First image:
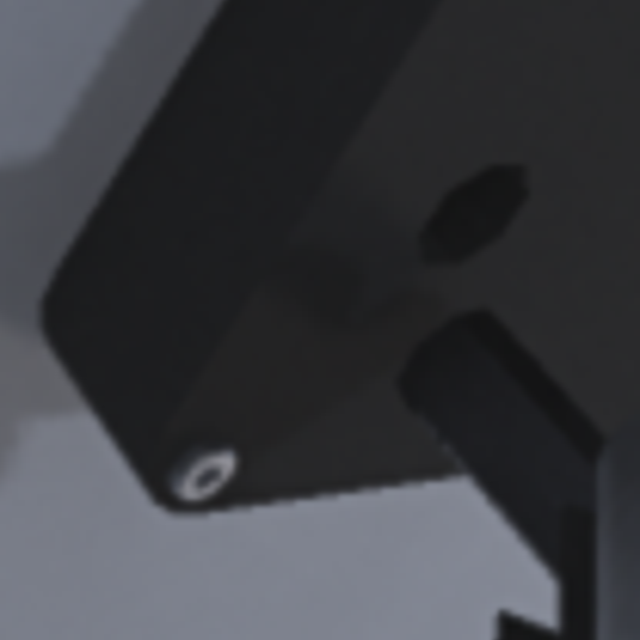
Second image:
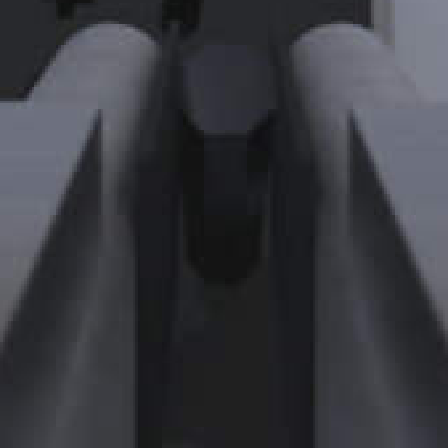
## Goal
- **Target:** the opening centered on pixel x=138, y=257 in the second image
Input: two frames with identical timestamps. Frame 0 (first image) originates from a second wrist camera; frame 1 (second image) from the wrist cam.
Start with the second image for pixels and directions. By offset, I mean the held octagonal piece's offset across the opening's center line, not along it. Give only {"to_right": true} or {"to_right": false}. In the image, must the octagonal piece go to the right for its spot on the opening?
{"to_right": false}

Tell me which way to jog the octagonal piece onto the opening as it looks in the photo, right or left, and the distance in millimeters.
Left, 10.2 millimeters

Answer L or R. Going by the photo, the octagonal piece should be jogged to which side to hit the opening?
L

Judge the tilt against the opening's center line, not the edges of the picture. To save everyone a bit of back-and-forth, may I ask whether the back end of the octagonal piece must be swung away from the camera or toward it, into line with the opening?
Toward

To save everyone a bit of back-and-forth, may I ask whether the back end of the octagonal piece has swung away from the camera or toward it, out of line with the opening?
Away
